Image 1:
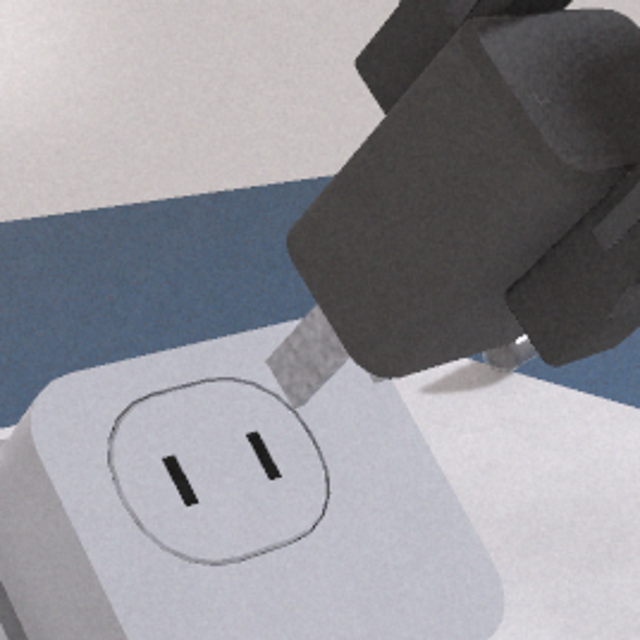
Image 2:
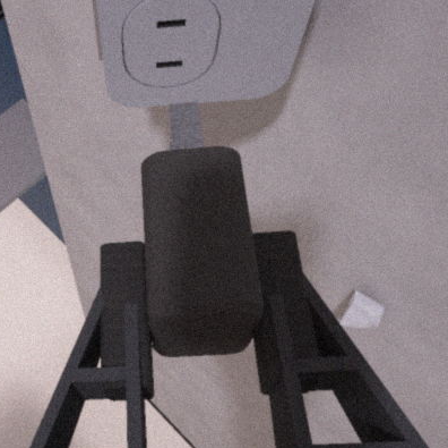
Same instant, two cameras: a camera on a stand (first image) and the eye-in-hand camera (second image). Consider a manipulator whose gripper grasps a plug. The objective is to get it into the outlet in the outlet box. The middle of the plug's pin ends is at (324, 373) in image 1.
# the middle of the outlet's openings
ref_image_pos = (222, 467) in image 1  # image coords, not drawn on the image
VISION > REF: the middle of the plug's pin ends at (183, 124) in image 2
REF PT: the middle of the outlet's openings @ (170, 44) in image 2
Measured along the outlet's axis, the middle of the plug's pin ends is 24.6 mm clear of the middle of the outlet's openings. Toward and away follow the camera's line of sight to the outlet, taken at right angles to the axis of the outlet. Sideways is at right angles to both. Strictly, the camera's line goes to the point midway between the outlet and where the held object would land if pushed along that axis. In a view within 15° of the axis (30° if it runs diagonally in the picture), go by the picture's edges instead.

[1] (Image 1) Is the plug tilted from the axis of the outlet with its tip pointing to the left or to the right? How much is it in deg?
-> left, 1°

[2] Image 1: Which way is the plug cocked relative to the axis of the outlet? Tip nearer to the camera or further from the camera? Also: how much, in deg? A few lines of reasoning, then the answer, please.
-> If it were straight, the plug would be seen about 43° from end-on
It's seen about 46° from end-on
Its rear end leans 46 - 43 = 3° further from the camera, so its tip points nearer to the camera
Answer: nearer, 3°

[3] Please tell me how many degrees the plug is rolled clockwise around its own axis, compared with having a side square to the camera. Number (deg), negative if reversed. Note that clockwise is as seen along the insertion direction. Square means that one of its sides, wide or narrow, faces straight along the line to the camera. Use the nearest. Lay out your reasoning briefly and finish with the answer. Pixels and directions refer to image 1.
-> Across its tip, its midline runs from (310, 349) to (338, 396)
Square to the camera, that would run from (303, 353) to (344, 392)
So it's rolled about 22° clockwise
Answer: 22

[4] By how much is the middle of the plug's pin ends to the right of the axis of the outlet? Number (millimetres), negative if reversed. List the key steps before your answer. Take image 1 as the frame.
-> Tip at (324, 373), outlet at (222, 467)
Gap along the axis ≈ 24.6 mm
Pushed straight in, it lands at (230, 473)
Its miss has a component of 9.1 px to the right
Scale that way ≈ 8.18 px/mm
Offset = 9.1 / 8.18 = 1.1 mm
Answer: 1.1
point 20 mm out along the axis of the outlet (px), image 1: (297, 387)
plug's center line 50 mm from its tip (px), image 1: (594, 91)
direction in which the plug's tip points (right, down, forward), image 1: [-0.55, 0.53, 0.64]
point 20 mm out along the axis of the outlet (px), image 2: (177, 110)
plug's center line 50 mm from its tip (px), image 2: (203, 332)
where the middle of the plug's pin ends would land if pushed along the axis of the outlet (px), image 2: (174, 42)
